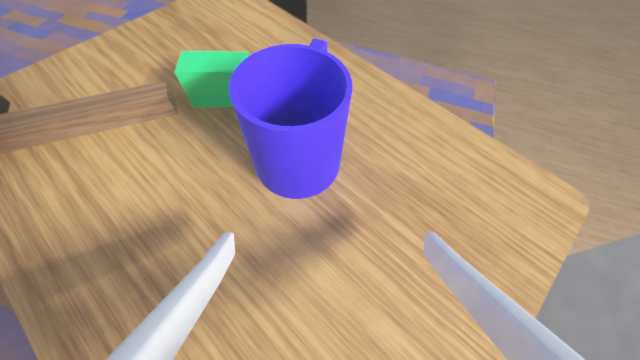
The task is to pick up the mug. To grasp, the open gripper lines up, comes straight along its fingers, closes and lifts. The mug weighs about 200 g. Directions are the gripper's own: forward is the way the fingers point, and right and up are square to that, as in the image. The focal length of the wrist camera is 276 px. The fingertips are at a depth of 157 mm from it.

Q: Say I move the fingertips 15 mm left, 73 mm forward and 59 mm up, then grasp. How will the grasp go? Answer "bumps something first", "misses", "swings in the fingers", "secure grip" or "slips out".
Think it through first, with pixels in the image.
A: Open fingertips: [234, 126] and [376, 128]
Their height above the table: 41 mm
Way in: clear.
The fingers overlap it by 62 mm from their tips.
Width at the pads: 74 mm
Once gripped, the pads press on it head-on.
Weight: about 200 g
Center of mass: [298, 128]
The pads can hold that.
Answer: secure grip

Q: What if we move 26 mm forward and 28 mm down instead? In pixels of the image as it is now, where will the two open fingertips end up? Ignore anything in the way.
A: [248, 261] and [404, 260]

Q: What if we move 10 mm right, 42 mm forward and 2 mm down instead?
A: [265, 216] and [415, 217]

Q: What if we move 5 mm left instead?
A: [225, 244] and [415, 243]

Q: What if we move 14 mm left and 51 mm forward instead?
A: [234, 209] and [379, 209]

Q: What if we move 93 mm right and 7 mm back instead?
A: [402, 250] and [594, 249]

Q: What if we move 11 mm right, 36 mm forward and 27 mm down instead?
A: [266, 252] and [415, 251]

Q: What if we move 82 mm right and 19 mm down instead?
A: [376, 272] and [555, 271]
